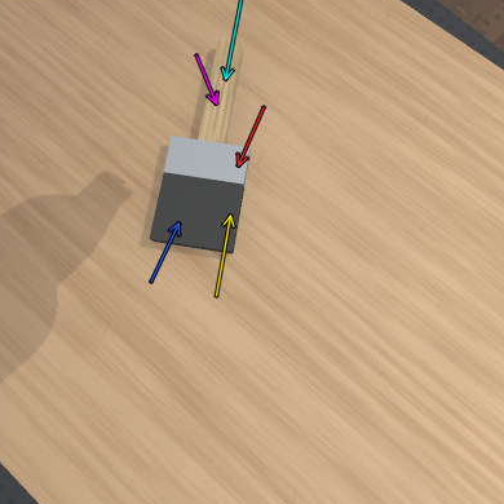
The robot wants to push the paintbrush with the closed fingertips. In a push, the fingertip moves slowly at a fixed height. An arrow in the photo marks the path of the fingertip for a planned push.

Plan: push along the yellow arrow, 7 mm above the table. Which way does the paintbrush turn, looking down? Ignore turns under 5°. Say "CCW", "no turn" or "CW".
CCW
